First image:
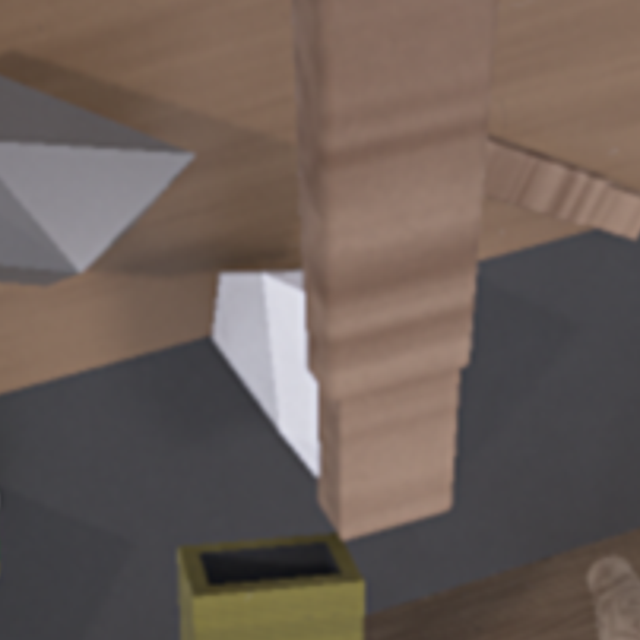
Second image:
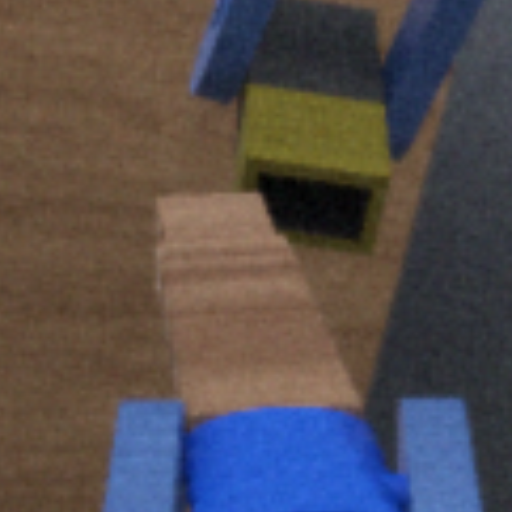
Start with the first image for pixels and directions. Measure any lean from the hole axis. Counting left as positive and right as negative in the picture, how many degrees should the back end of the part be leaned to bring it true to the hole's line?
-2°
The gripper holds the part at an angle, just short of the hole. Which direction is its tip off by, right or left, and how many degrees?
Right, 2 degrees
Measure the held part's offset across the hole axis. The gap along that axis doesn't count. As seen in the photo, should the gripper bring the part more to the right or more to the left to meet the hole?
It should bring it more to the left.
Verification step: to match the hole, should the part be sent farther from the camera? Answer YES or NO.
NO
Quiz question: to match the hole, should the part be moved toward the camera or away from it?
Toward it
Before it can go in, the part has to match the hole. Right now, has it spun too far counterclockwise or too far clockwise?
counterclockwise
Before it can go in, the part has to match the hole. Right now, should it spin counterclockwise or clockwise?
clockwise
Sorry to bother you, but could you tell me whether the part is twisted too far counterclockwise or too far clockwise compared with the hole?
Counterclockwise
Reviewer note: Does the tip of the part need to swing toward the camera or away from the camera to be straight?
The tip needs to swing 15° toward the camera.
